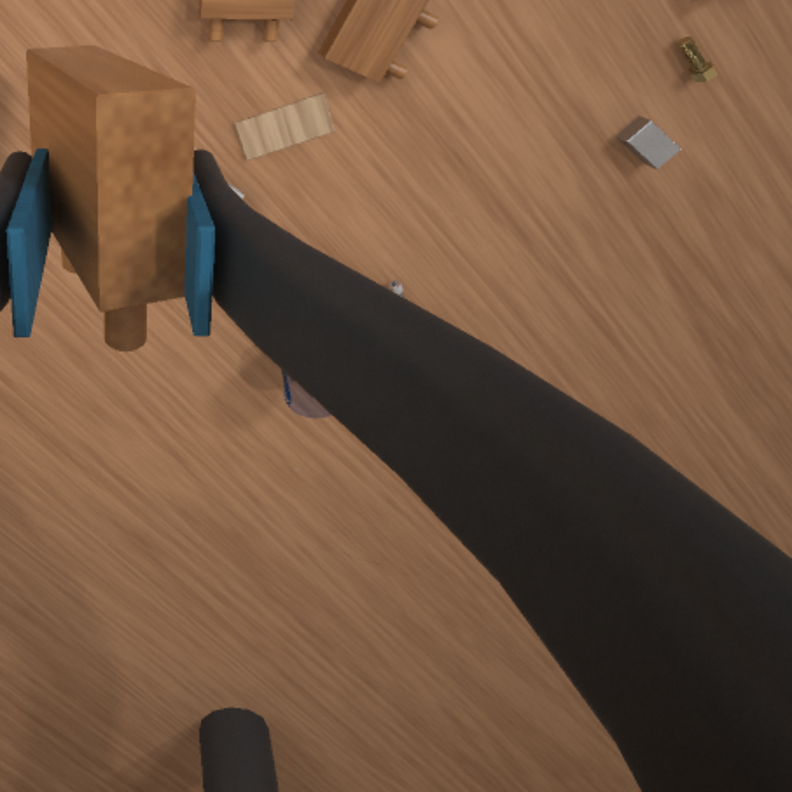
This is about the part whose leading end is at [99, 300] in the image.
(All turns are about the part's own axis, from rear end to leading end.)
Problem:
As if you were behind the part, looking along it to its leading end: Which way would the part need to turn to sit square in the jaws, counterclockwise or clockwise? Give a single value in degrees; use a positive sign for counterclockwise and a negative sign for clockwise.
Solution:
-18
